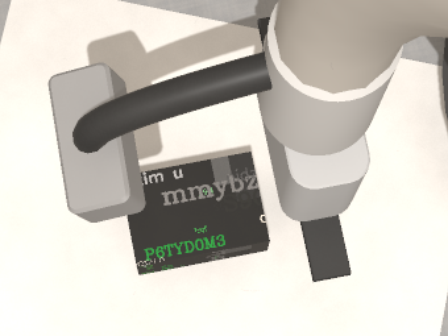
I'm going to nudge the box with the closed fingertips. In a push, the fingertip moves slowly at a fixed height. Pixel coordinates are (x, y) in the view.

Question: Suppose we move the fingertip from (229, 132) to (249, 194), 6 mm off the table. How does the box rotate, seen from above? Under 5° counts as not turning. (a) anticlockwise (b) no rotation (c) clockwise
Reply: c
